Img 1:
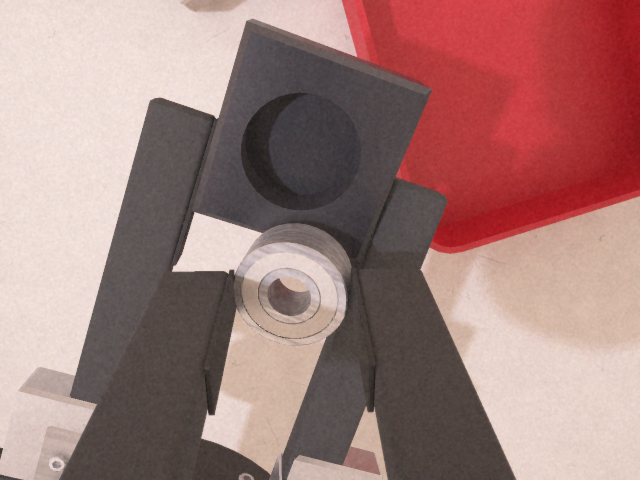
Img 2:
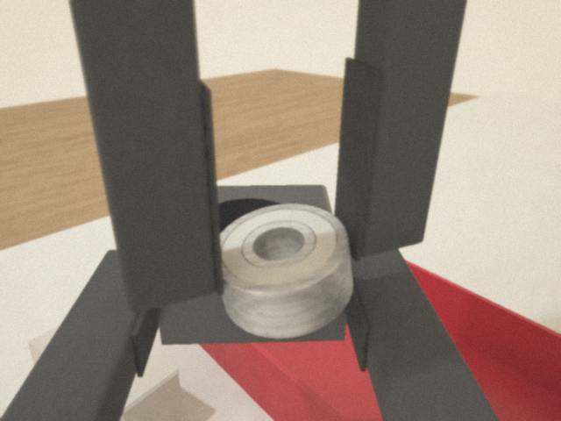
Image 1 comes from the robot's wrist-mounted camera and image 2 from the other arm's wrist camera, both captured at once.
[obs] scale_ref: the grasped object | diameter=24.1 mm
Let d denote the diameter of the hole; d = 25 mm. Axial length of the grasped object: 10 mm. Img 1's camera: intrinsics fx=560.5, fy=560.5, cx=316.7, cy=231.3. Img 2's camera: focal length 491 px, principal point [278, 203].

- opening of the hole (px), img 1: [301, 153]
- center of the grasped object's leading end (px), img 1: [298, 273]
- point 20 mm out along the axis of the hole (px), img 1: [301, 182]
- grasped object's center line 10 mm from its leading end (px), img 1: [289, 295]
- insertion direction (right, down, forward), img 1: [-0.03, -0.38, 0.92]
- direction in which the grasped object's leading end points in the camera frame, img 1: [0.15, -0.39, 0.91]
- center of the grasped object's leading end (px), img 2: [287, 286]
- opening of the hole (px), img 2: [247, 224]
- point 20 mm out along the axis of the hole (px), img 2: [244, 144]
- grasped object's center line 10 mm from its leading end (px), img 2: [278, 244]
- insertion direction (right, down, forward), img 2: [0.00, 0.87, 0.50]
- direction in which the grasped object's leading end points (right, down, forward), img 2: [0.16, 0.81, 0.56]
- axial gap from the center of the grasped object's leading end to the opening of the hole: 2 mm
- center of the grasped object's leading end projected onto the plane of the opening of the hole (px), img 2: [287, 296]
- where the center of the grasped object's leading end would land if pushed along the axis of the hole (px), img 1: [298, 269]
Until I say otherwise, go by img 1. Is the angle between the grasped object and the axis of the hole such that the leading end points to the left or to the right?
right
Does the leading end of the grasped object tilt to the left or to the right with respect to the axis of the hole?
right
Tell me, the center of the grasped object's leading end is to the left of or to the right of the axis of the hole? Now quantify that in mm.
1 mm left
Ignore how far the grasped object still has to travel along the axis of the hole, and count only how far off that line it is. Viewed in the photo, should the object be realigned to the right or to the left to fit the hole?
Right
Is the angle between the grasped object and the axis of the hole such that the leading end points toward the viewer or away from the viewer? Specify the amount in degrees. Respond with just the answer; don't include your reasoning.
1° toward
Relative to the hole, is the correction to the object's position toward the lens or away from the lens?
Toward the lens
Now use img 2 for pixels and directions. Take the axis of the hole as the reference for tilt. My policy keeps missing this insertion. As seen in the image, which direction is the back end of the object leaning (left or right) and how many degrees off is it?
Left, 10 degrees
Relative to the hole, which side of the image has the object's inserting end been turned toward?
Right
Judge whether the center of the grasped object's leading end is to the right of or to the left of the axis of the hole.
right
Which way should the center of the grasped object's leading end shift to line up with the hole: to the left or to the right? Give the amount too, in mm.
8 mm left
